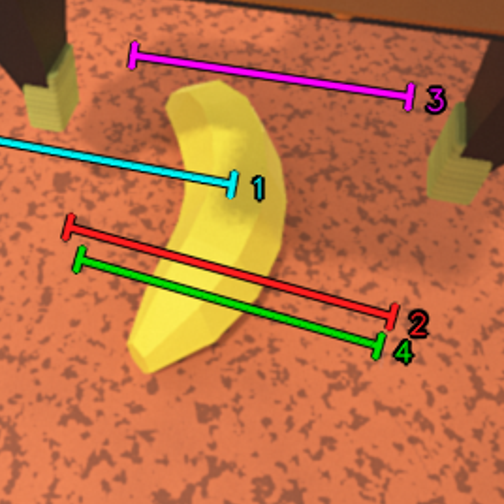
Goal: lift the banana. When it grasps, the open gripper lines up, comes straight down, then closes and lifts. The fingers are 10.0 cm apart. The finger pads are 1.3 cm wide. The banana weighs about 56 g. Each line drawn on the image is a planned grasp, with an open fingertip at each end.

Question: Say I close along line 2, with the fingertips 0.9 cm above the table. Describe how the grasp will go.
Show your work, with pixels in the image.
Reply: Open fingertips: (68, 227) and (392, 316)
Way in: clear.
The fingers overlap it by 1.8 cm from their tips.
Width at the pads: 3.1 cm
Once gripped, the pads press on it head-on.
Weight: about 56 g
Center of mass: (218, 198), 2.6 cm horizontally from the middle of where it's gripped
The pads can hold that.
Answer: It's held firmly, and lifts cleanly.
